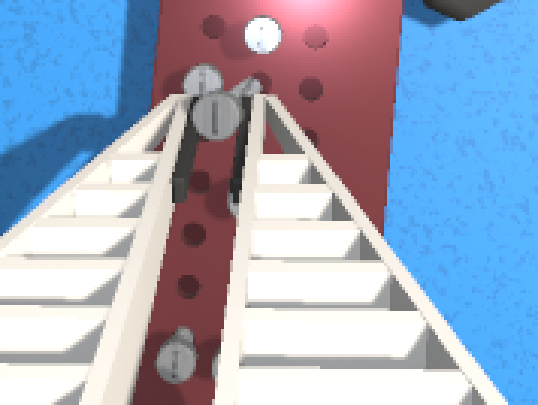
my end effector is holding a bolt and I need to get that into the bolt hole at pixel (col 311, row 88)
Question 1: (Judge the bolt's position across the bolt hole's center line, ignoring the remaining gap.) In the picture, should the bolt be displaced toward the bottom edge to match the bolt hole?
Yes
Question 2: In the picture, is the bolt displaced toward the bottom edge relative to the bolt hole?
No
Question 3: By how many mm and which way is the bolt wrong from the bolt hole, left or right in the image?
11.5 mm left
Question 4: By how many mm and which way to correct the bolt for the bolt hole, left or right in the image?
11.5 mm right
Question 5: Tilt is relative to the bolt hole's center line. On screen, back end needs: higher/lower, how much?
Higher, 2°
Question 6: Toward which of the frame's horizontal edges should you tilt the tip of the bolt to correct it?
Toward the bottom edge
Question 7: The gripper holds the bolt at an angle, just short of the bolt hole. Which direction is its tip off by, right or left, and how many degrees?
Right, 8 degrees
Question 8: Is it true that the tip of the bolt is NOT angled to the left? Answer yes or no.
yes
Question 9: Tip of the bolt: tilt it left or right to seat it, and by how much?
Left by 8°
